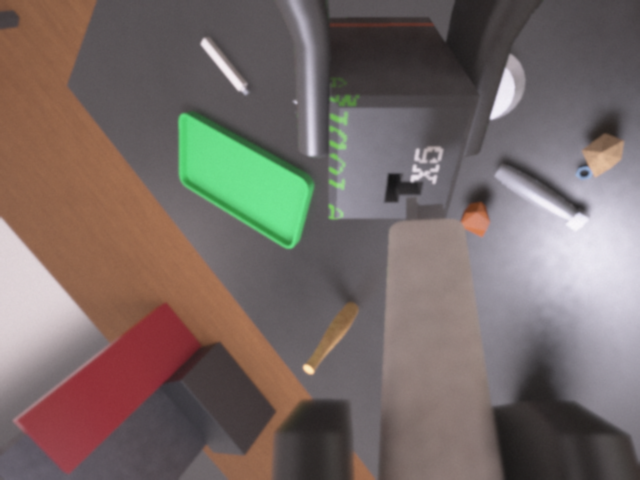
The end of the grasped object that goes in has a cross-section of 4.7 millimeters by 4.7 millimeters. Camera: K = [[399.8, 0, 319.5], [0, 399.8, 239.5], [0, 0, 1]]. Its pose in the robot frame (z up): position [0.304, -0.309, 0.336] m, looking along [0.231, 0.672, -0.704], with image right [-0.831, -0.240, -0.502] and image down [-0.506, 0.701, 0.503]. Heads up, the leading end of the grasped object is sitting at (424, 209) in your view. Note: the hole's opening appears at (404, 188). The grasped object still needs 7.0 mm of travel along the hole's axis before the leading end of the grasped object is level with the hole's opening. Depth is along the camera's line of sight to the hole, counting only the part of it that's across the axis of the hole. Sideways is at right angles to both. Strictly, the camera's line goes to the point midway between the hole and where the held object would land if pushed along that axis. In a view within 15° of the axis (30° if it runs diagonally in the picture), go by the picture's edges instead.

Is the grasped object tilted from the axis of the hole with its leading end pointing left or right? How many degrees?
Right, 8°
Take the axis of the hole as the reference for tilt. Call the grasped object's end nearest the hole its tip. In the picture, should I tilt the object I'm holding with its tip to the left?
Yes
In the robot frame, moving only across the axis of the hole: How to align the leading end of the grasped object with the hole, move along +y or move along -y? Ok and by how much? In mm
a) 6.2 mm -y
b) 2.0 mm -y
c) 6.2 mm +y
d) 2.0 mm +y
d
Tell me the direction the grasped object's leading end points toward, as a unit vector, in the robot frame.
[0.38, -0.04, -0.92]
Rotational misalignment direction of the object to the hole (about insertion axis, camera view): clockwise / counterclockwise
counterclockwise
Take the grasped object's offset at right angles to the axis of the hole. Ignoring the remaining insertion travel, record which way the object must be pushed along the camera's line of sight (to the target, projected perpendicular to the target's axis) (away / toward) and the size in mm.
Away, 1.0 mm
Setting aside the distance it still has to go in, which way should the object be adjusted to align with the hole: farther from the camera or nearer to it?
Farther
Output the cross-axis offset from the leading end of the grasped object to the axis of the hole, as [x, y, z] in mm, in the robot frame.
[1.0, 2.0, 0.6]
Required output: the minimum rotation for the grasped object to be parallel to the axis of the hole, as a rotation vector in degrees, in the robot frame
[2, -8, 1]
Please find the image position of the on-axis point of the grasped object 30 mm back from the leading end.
(436, 442)
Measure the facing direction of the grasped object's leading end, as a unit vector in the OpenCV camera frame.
[0.16, -0.68, 0.71]
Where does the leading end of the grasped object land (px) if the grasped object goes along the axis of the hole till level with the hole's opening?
(416, 179)
